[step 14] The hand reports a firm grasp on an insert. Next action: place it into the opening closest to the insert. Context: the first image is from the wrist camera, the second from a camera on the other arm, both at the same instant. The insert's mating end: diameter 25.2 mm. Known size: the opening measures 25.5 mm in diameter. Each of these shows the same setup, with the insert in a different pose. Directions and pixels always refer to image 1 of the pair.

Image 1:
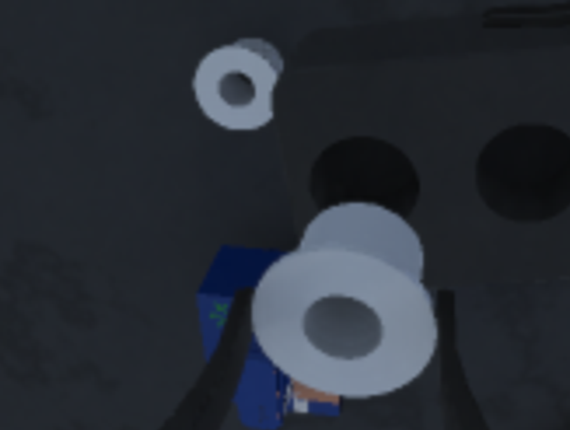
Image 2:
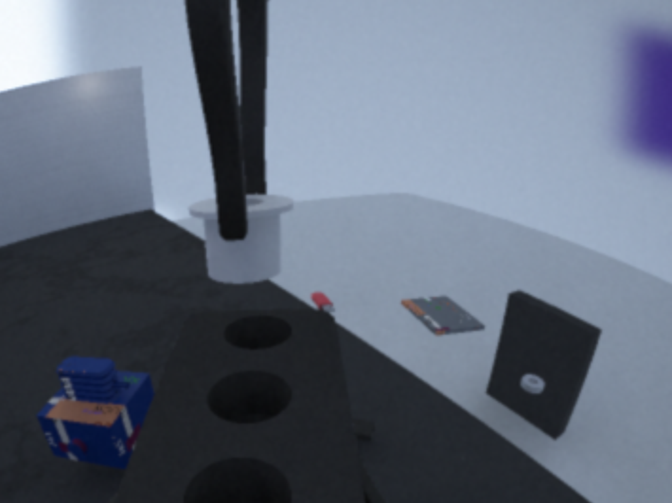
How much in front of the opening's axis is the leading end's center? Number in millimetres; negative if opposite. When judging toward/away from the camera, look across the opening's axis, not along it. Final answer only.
-2
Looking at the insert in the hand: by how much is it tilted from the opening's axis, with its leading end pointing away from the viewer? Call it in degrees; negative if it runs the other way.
-1
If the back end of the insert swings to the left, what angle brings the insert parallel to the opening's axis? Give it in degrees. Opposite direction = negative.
-3
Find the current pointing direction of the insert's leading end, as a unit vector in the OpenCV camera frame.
[0.11, -0.49, 0.87]

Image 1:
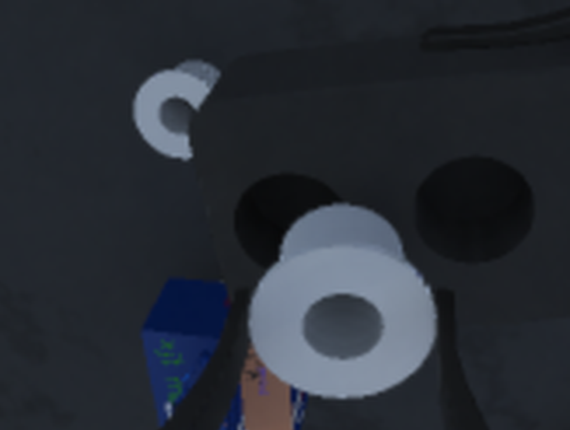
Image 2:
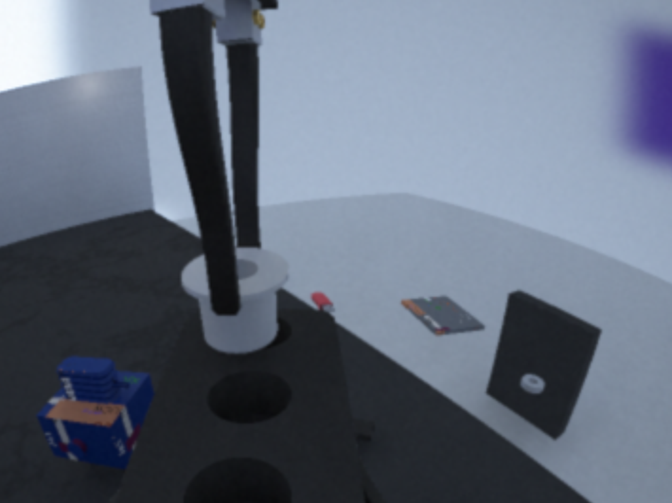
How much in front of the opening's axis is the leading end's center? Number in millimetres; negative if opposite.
-1
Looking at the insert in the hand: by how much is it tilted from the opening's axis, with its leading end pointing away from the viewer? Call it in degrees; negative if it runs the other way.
3
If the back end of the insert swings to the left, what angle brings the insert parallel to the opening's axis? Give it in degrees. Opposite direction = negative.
5
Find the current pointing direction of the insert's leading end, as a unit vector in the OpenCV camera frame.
[-0.07, -0.45, 0.89]
